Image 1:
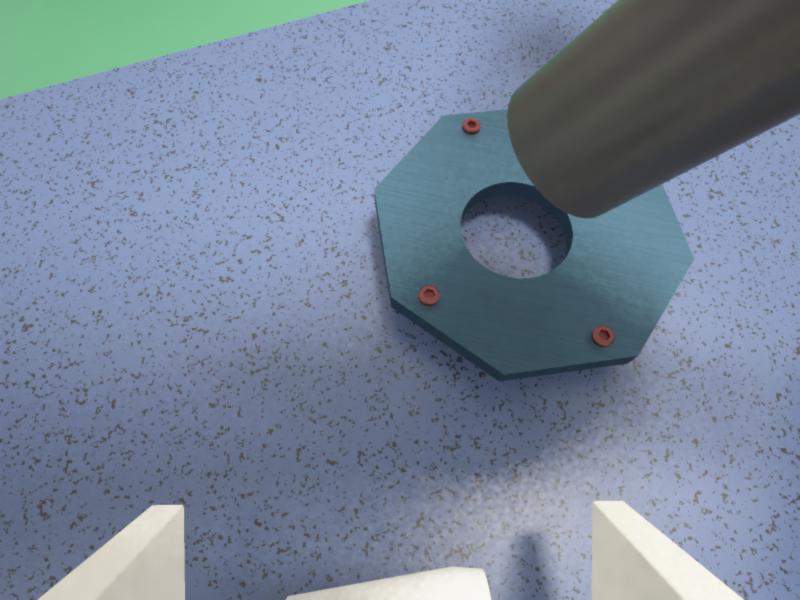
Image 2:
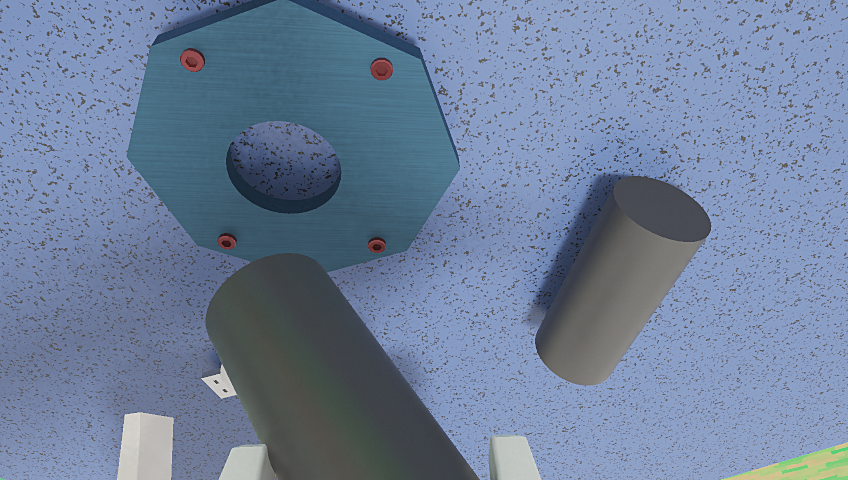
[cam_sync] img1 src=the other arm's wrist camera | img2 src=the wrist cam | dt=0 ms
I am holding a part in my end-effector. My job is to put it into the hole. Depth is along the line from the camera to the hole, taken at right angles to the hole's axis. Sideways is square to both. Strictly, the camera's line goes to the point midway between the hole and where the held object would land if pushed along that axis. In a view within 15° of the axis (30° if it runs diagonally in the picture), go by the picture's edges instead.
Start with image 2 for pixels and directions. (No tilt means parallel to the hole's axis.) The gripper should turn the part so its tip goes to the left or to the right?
So the tip goes to the right.
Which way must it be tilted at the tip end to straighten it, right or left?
right
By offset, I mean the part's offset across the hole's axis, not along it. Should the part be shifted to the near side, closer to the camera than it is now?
Yes
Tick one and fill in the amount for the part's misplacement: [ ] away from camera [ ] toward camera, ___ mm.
Away from camera, 7.1 mm
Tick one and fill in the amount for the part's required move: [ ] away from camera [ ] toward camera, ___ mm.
Toward camera, 7.1 mm
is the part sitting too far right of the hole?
yes
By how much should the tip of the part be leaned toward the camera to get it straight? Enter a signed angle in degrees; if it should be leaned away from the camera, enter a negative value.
11°
